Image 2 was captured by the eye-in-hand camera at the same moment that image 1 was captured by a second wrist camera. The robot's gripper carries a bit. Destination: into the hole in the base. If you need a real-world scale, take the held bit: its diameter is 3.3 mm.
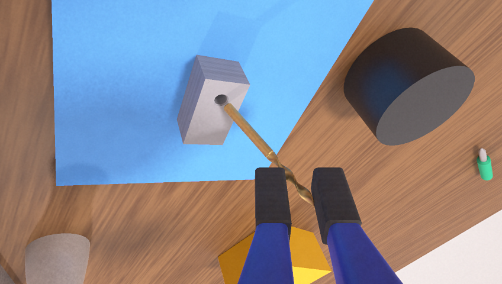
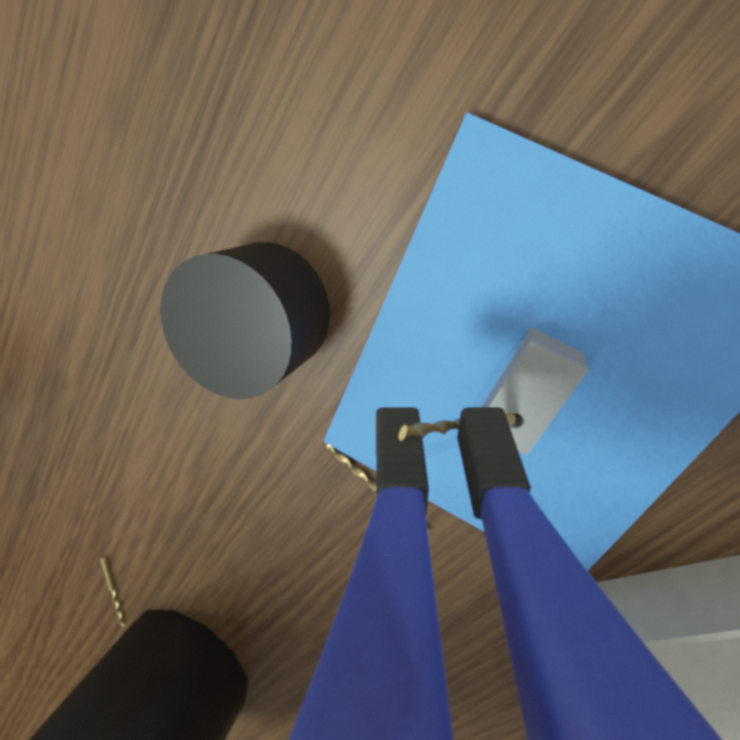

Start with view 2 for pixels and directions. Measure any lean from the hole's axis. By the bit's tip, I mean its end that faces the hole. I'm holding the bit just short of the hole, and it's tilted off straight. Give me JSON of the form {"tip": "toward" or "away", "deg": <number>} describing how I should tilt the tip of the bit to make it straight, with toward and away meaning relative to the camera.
{"tip": "toward", "deg": 20}
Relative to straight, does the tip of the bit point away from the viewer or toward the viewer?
away
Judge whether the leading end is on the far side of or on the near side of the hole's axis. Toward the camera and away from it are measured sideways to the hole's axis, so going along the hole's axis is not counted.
near side
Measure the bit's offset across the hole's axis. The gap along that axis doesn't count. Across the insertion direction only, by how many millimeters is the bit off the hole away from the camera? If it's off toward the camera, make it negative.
-2 mm
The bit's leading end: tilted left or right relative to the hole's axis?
right
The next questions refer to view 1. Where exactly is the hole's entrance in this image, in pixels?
(221, 100)
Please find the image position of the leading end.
(226, 105)
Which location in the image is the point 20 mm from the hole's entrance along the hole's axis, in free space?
(237, 142)
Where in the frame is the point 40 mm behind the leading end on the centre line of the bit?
(305, 194)
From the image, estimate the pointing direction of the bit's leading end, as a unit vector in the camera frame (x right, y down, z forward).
[-0.65, -0.73, 0.21]
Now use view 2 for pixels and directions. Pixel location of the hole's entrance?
(515, 421)
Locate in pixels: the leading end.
(510, 418)
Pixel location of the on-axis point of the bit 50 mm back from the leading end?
(404, 432)
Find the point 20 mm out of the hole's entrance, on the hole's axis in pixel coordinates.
(512, 458)
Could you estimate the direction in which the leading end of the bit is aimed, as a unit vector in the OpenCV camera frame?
[0.65, 0.02, 0.76]
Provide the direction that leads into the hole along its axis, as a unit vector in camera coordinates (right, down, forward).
[0.31, -0.36, 0.88]
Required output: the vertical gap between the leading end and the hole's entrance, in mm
2 mm
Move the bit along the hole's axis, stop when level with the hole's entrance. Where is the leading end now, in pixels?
(510, 415)
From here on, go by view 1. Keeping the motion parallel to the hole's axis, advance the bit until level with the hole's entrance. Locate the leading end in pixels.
(225, 102)
